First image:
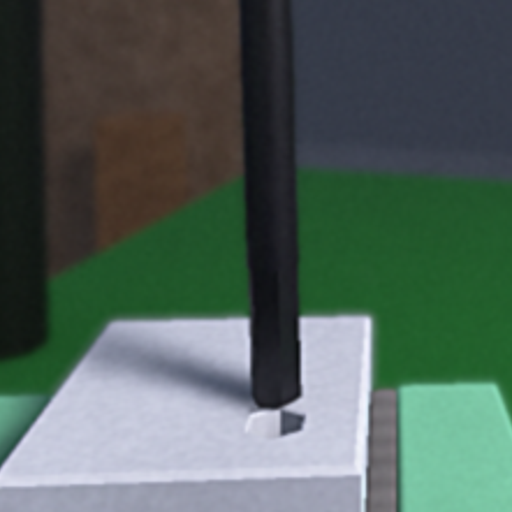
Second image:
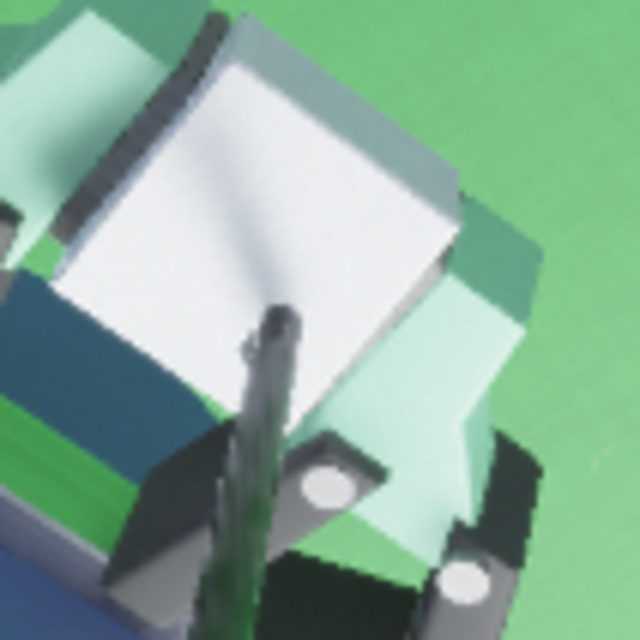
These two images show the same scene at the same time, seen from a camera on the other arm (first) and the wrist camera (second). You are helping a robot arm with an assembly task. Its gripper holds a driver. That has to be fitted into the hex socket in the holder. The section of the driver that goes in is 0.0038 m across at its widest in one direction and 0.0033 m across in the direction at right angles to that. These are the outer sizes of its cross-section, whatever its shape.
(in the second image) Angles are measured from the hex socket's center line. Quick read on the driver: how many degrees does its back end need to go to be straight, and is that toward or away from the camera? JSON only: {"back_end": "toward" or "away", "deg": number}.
{"back_end": "away", "deg": 2}

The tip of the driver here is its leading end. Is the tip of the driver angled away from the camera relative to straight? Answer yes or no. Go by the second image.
yes

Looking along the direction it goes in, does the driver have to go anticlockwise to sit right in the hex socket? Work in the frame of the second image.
No

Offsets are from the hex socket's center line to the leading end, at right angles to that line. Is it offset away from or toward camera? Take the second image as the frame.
Toward

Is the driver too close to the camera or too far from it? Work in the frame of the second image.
Too close

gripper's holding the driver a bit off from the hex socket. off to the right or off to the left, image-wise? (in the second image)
to the right

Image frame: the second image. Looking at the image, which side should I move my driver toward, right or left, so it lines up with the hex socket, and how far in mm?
Left, 1.1 mm

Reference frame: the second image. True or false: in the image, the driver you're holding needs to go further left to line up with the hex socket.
True
